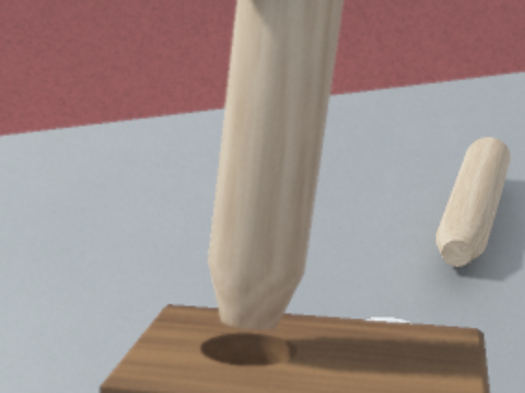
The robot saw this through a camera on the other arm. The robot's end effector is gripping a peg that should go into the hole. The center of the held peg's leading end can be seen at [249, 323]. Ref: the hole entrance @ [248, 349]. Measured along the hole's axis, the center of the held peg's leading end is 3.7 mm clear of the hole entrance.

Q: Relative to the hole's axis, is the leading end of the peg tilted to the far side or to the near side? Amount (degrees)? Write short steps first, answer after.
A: If it were straight, the peg would be seen about 71° from end-on
It's seen about 79° from end-on
Its tail end leans 79 - 71 = 8° to the far side, so its leading end points to the near side
Answer: near side, 8°

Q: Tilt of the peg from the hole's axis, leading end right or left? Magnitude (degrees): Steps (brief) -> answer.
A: Leading end at [249, 323]
30 mm back along its center line: [278, 96]
If it were straight, that would be at [257, 96]
The difference has a component of 21.1 px right
At about 7.9 px/mm, that's 21.1 / 7.9 = 2.7 mm
Its tail end leans asin(2.7 / 30) = 5° that way, so its leading end points left
Answer: left, 5°

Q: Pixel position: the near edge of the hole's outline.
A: [247, 366]

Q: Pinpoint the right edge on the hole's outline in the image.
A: [296, 350]

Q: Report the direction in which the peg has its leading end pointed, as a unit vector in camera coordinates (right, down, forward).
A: [-0.10, 0.95, 0.28]

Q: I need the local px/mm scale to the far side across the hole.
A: 2.5

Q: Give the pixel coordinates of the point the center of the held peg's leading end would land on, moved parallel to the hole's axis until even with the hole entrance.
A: [248, 348]
